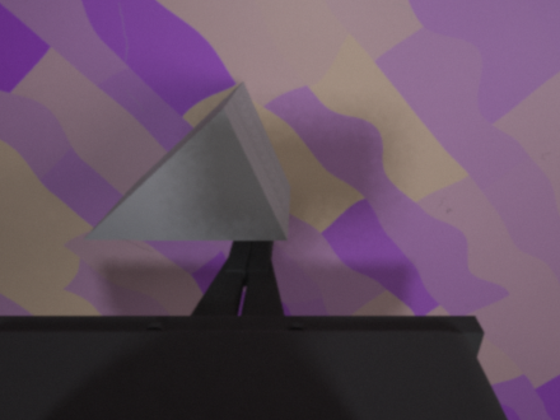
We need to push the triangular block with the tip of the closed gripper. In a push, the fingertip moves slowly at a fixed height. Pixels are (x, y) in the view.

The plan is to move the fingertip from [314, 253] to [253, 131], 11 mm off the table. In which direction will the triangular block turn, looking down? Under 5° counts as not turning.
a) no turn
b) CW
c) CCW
c
